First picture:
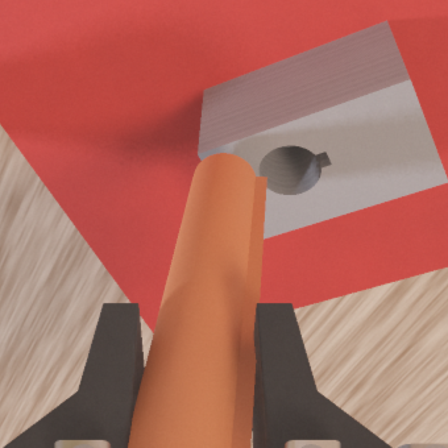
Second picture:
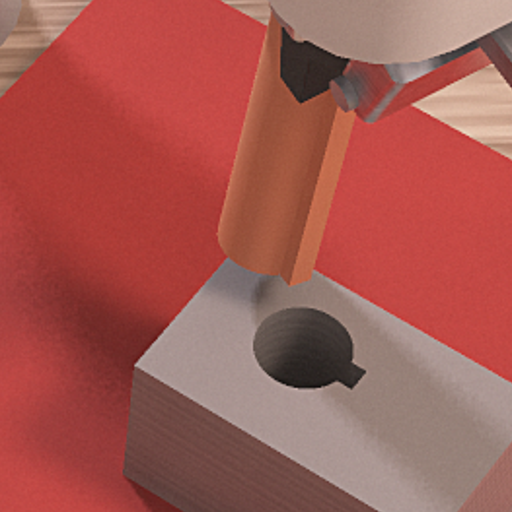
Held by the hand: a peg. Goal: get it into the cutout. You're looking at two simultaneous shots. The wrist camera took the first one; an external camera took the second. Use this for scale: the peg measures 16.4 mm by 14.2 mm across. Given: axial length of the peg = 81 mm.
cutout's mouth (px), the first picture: (289, 171)
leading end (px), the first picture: (225, 179)
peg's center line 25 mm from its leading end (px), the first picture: (214, 244)
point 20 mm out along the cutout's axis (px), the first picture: (295, 230)
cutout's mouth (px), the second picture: (303, 347)
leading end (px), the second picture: (264, 243)
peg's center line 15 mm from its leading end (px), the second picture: (283, 171)
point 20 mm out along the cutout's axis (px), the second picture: (317, 266)
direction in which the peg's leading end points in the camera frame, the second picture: [-0.09, 0.70, 0.71]
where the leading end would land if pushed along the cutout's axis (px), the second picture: (260, 269)
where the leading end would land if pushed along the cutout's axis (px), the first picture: (225, 162)

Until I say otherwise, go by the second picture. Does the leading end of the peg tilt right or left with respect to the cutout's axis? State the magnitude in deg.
4° left

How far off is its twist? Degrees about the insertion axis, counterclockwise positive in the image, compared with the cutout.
-26

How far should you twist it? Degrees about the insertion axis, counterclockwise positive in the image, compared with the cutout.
+26

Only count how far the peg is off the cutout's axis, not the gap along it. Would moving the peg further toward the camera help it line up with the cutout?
Yes

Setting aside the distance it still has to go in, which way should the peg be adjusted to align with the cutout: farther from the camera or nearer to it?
Nearer

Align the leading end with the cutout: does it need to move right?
yes

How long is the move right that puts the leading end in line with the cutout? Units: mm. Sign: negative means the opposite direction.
7.9

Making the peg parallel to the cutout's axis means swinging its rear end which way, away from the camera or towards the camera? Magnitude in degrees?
8° towards

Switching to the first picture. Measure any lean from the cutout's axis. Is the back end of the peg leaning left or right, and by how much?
Left, 3°

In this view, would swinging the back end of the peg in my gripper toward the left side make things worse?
Yes
